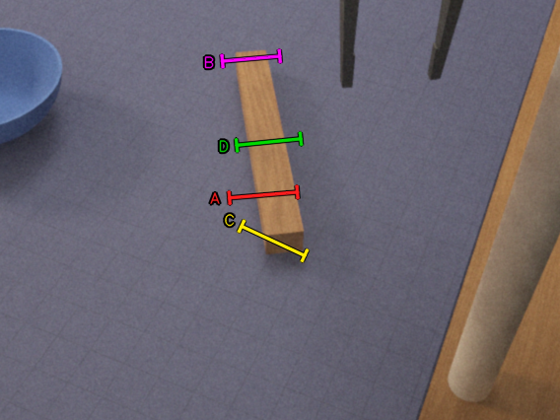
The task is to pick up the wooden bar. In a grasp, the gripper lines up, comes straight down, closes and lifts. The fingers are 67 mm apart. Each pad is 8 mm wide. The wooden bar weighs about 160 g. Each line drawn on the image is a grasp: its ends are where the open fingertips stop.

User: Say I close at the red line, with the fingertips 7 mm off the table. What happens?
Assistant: It's held firmly, and lifts cleanly.
